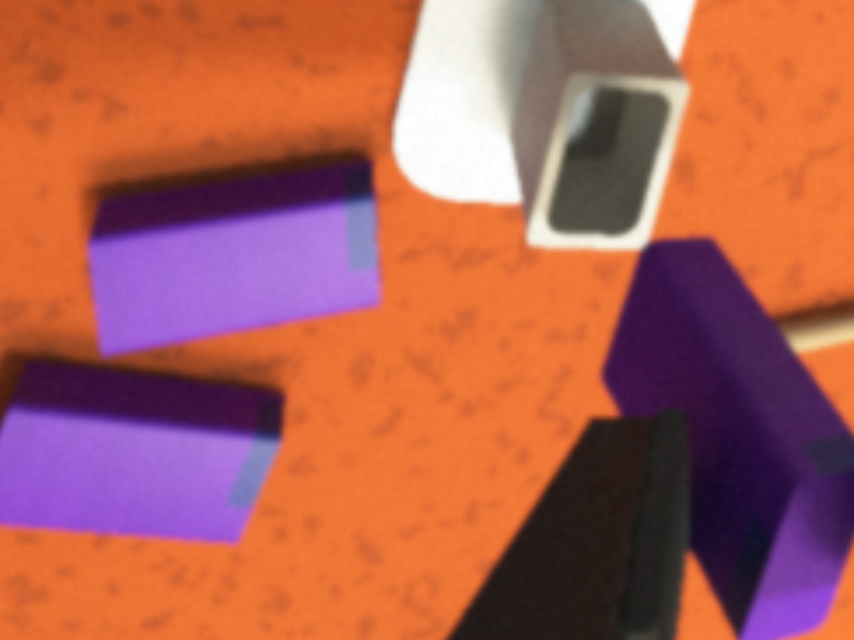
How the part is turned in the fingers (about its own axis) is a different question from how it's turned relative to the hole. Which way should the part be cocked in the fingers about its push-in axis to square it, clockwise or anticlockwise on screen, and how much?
anticlockwise, 21°

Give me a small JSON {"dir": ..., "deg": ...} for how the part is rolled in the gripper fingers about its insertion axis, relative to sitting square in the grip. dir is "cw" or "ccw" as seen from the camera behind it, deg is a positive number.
{"dir": "cw", "deg": 21}

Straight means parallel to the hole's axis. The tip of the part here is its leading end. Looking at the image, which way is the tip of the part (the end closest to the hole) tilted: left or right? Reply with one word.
left

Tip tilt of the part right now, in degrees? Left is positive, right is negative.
+10°

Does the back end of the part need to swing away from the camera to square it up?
No

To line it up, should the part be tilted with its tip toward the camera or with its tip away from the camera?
Tilt it 7° with its tip away from the camera.

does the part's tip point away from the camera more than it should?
no

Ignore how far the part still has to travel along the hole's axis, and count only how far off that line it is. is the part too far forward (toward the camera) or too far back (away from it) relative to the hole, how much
too far back, 3 mm

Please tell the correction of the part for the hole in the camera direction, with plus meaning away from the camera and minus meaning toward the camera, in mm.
-3 mm
